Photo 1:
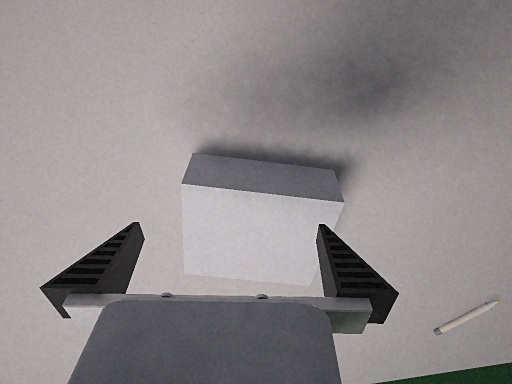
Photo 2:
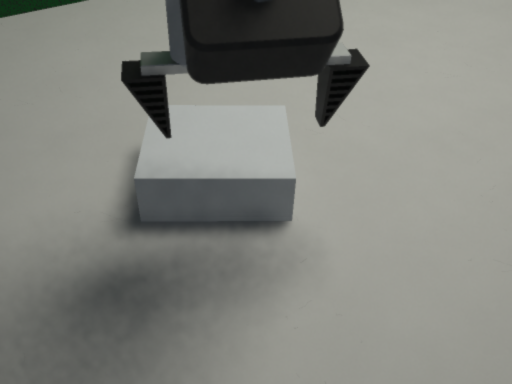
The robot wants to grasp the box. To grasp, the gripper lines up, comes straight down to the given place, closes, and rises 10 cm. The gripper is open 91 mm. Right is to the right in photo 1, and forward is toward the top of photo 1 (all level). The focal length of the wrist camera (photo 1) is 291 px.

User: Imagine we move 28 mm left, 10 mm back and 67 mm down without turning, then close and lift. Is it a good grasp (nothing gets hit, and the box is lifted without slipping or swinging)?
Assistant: No

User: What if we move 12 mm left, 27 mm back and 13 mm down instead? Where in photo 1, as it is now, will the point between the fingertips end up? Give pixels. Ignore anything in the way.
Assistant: (214, 246)

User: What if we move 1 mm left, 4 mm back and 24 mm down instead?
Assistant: (232, 207)

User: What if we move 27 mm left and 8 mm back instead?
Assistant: (180, 241)

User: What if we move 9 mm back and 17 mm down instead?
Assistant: (232, 221)

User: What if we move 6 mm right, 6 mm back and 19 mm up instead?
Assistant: (238, 269)

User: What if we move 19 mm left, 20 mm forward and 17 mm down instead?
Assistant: (194, 180)

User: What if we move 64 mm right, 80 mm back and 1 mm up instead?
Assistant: (330, 317)
